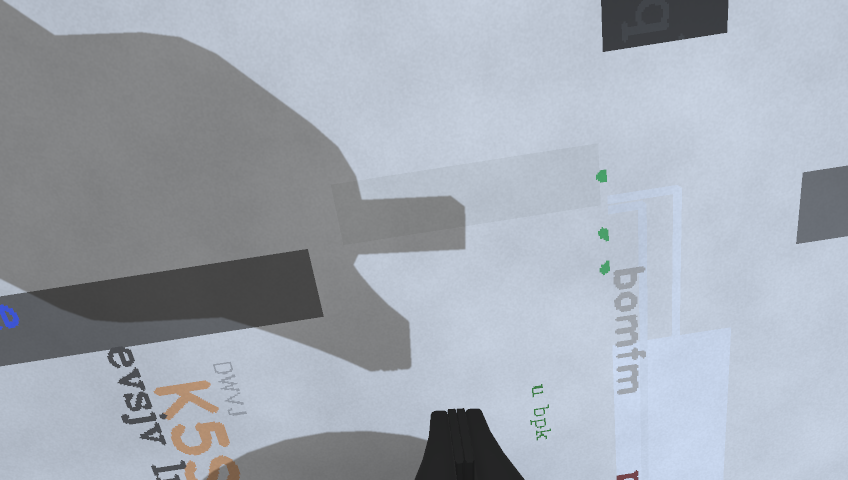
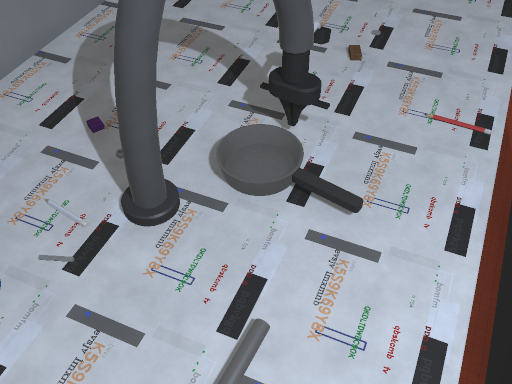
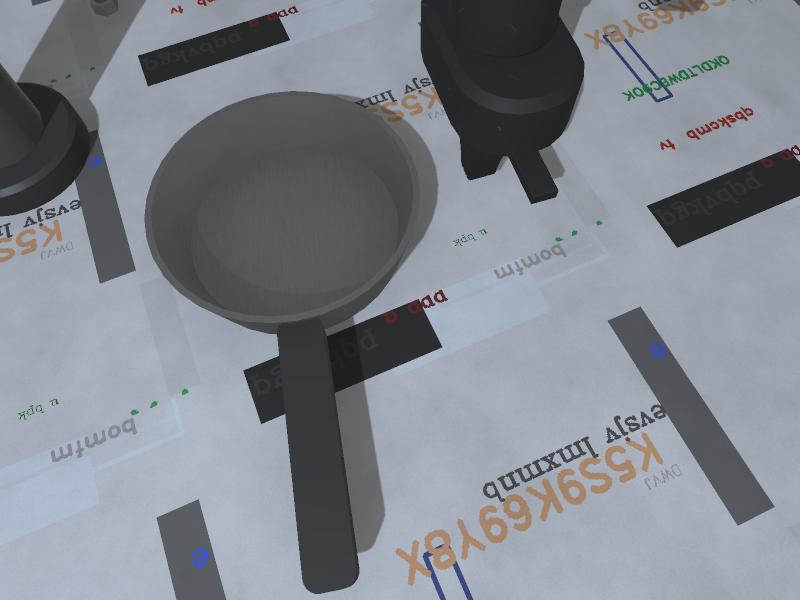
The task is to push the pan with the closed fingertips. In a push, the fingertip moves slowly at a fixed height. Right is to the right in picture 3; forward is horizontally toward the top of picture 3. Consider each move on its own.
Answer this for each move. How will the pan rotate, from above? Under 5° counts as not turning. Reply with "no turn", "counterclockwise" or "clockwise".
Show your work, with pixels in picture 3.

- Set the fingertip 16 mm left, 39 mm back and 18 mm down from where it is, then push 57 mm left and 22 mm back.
Center of mass: (293, 235)
Path: (449, 245) to (347, 281)
Looking along the push, its line passes 34 mm left of the center of mass.
Pushing on the left turns it clockwise.
Answer: clockwise

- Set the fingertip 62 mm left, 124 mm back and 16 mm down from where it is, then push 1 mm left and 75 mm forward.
Center of mass: (293, 235)
Path: (364, 392) to (366, 260)
Looking along the push, its line passes 40 mm right of the center of mass.
Pushing on the right turns it counterclockwise.
Answer: counterclockwise

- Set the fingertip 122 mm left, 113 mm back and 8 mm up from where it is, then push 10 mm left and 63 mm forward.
Center of mass: (293, 235)
Path: (234, 356) to (229, 241)
Looking along the push, its line passes 31 mm left of the center of mass.
Pushing on the left turns it clockwise.
Answer: clockwise

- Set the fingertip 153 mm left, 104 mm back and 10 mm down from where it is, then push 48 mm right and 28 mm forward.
Center of mass: (293, 235)
Path: (187, 351) to (286, 299)
Looking along the push, its line passes 34 mm right of the center of mass.
Pushing on the right turns it counterclockwise.
Answer: counterclockwise

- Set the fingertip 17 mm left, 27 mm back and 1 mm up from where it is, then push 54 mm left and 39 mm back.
Center of mass: (293, 235)
Path: (450, 209) to (349, 274)
Looking along the push, its line passes 44 mm left of the center of mass.
Pushing on the left turns it clockwise.
Answer: clockwise

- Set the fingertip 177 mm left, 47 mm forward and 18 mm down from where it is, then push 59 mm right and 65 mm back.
Center of mass: (293, 235)
Path: (189, 130) to (272, 216)
Looking along the push, its line passes 1 mm left of the center of mass.
That leaves almost no lever to turn it.
Answer: no turn

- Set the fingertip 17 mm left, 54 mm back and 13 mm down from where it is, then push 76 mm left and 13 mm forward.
Center of mass: (293, 235)
Path: (449, 264) to (311, 246)
Looking along the push, its line passes 3 mm left of the center of mass.
That leaves almost no lever to turn it.
Answer: no turn
